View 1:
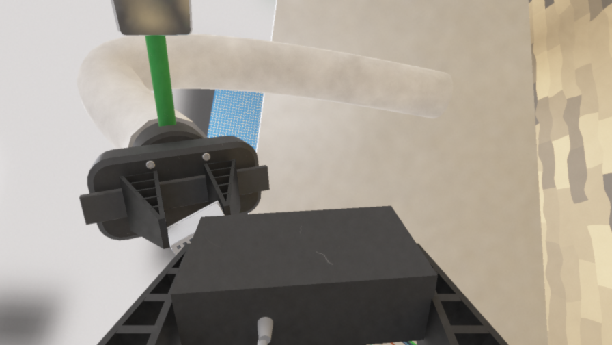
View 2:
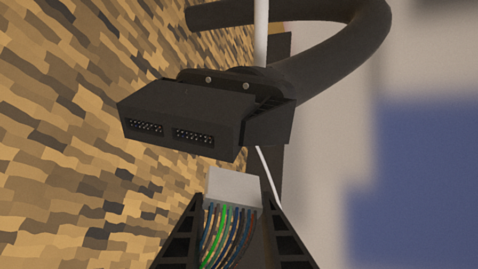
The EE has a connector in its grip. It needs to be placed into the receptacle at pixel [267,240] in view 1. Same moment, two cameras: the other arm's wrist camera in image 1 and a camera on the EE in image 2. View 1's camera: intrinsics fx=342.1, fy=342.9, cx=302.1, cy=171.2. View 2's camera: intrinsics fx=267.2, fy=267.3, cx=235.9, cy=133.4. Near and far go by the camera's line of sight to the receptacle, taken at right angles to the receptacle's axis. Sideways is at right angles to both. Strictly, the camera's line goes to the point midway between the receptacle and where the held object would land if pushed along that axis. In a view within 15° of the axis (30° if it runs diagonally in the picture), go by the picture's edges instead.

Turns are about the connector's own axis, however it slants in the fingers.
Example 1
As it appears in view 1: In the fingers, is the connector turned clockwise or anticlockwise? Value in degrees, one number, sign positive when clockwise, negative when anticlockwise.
-19
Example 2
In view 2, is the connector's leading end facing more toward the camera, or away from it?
away
